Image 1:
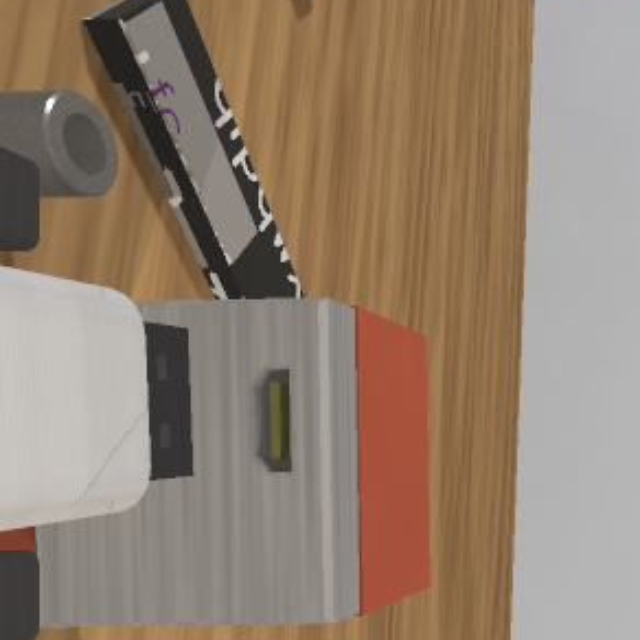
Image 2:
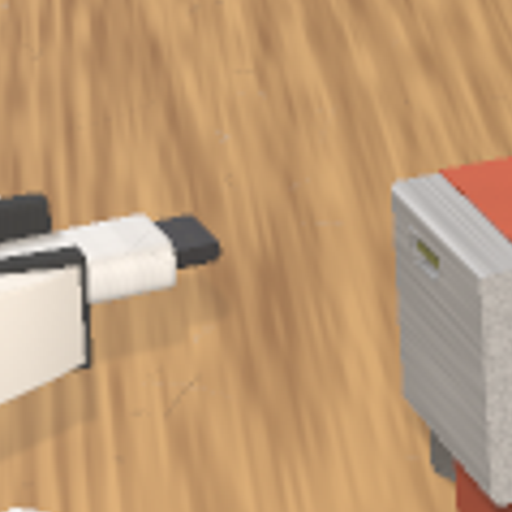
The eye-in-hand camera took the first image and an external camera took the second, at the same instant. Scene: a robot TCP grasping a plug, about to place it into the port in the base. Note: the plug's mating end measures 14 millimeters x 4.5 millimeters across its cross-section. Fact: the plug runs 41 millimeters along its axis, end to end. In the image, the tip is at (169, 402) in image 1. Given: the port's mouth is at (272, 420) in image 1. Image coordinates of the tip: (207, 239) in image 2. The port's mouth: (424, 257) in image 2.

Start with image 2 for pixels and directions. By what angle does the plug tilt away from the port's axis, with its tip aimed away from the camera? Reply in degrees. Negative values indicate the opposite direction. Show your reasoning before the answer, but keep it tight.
If it were straight, the plug would be seen about 76° from end-on
It's seen about 73° from end-on
Its back end leans 76 - 73 = 3° towards the camera, so its tip points away from the camera
Final answer: 3
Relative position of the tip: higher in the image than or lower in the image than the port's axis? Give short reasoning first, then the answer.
Tip at (207, 239), port at (424, 257)
Gap along the axis ≈ 40.6 mm
Pushed straight in, it lands at (422, 199)
Its miss has a component of 57.6 px up in the image
Scale that way ≈ 5.64 px/mm
Offset = 57.6 / 5.64 = 10.2 mm
Final answer: Higher
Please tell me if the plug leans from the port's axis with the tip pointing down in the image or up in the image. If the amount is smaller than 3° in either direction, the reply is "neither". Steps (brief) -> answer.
Tip at (207, 239)
20 mm back along its center line: (100, 262)
If it were straight, that would be at (98, 259)
The difference has a component of 3.1 px down in the image
At about 5.82 px/mm, that's 3.1 / 5.82 = 0.5 mm
Its back end leans asin(0.5 / 20) = 1° that way, so its tip points up in the image
Final answer: neither
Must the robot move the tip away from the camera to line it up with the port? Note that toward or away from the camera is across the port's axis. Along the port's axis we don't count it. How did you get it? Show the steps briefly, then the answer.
Image 2: tip at (207, 239), port at (424, 257)
Image 1: tip at (169, 402), port at (272, 420)
Let g be the gap along the axis, d the offset away from image 2's camera, and s the offset downward in image 2
s ≈ -10.2 mm
In image 2 it looks 37.1 mm out along the axis: 0.95 g + 0.3 d = 37.1
In image 1 it looks -0.7 mm across the axis (down is positive): -0.86 d + 0.51 s = -0.7
Solving: g = 40.7 mm, d = -5.2 mm
Final answer: Yes
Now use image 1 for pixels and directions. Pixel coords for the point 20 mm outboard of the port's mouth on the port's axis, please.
(185, 411)
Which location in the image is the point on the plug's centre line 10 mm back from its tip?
(92, 400)
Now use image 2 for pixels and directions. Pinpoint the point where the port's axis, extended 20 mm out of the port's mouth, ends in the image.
(320, 277)
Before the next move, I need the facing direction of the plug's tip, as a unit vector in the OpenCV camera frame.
[0.93, -0.15, 0.34]
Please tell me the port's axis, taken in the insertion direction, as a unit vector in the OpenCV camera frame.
[0.95, -0.13, 0.28]
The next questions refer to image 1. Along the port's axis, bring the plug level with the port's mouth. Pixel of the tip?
(351, 423)
